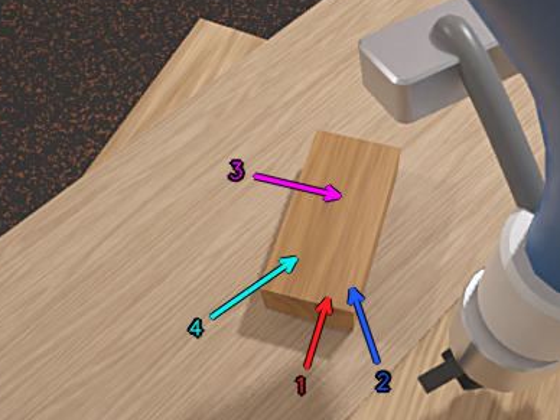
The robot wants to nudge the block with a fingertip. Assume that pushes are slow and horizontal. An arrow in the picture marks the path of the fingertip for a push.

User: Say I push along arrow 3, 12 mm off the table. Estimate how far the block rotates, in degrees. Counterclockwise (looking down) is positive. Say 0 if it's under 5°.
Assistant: -35
